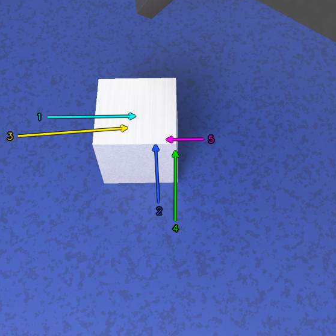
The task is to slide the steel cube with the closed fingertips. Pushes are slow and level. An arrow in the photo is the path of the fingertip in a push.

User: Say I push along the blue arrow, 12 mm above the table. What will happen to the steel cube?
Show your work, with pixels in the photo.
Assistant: The push goes from [158, 202] to [155, 145].
In the photo, it goes mostly up.
The center of mass is at [139, 131]. Projected to the push's height, it's at [140, 142].
The push's line passes right of the center of mass.
Pushing up, right of the center of mass, turns it counterclockwise.
Answer: It slides, and turns counterclockwise by about 40° (seen from above).
